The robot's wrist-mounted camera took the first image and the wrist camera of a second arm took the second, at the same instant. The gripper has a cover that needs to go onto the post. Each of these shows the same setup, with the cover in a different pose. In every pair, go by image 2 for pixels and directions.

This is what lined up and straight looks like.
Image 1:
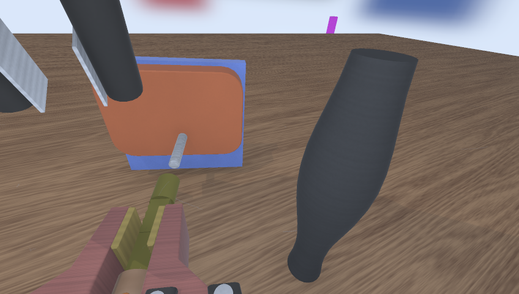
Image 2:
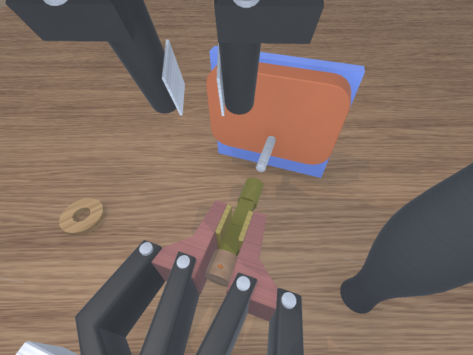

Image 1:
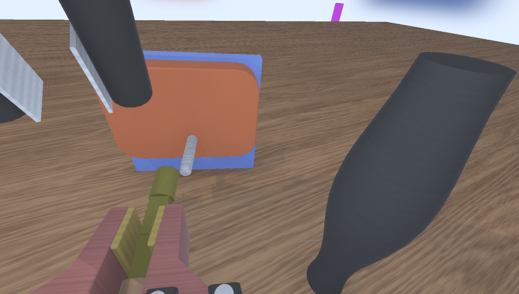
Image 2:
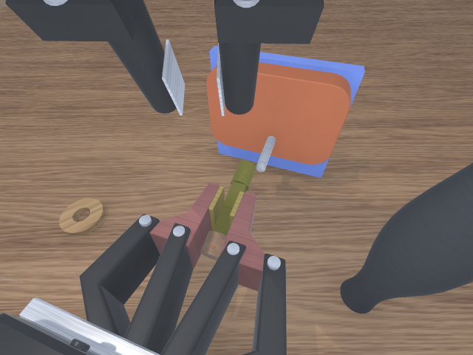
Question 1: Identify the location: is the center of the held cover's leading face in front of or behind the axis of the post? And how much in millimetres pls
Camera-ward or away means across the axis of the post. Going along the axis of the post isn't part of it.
in front, 1 mm
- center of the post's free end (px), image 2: (260, 169)
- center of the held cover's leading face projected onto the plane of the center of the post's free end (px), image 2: (248, 163)
